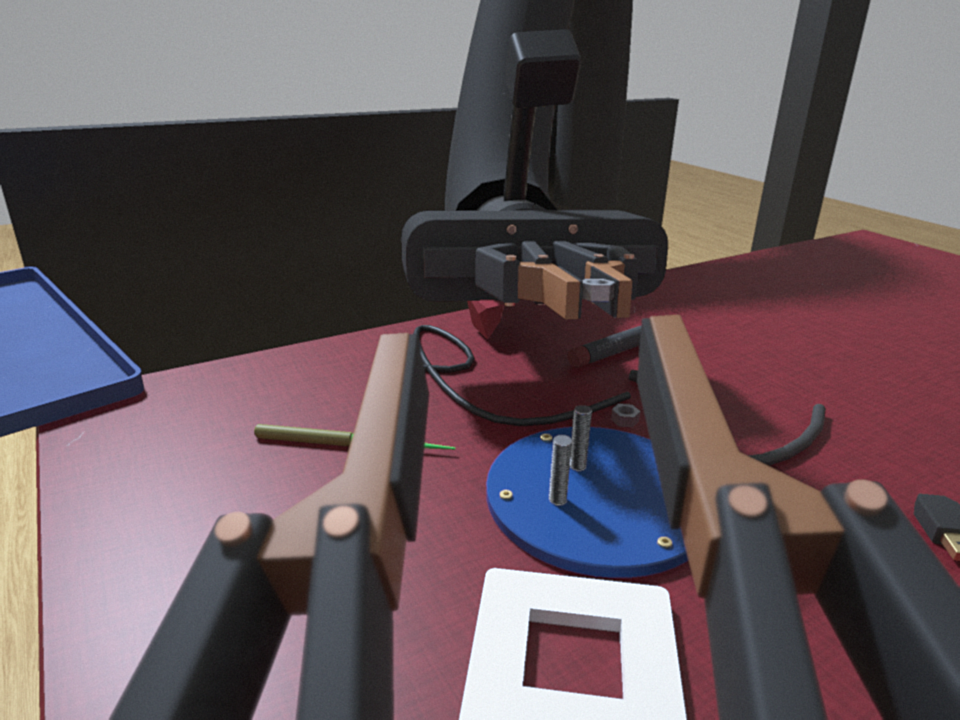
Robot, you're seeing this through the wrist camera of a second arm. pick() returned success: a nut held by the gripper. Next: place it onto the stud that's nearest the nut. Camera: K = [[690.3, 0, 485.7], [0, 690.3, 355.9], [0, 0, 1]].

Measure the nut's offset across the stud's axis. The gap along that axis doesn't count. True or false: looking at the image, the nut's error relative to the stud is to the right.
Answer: True

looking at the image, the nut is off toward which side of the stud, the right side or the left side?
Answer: the right side

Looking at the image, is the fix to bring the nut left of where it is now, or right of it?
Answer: The fix is to bring it left.

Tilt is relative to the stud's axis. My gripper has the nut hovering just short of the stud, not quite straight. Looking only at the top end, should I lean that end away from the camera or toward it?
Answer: Toward the camera.
